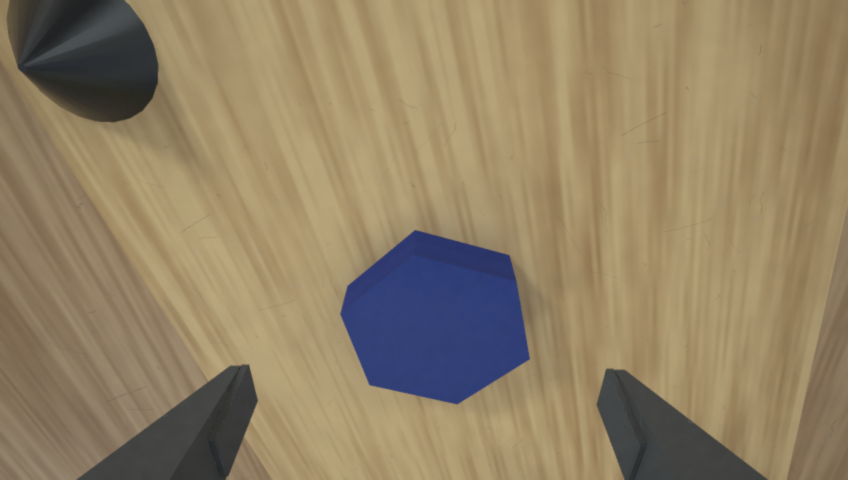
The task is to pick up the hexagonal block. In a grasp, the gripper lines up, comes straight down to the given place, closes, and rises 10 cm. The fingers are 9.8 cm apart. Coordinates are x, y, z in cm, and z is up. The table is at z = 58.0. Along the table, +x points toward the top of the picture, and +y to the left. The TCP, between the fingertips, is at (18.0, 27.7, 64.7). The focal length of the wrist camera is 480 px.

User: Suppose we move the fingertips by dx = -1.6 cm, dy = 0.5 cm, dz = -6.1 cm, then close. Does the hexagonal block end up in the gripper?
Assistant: Yes

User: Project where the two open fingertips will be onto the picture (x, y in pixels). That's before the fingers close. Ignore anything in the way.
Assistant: (295, 297) and (534, 300)

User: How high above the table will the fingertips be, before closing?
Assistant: 0.6 cm
